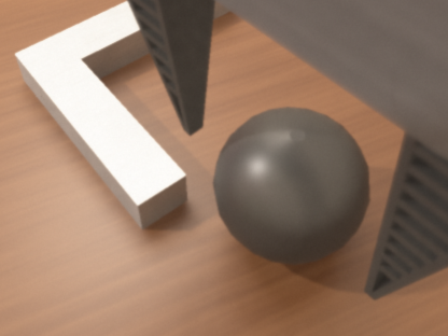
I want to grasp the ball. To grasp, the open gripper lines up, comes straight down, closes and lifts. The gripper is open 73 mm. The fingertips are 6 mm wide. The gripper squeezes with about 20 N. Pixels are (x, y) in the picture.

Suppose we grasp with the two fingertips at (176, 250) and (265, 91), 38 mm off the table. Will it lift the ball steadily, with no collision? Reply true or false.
false
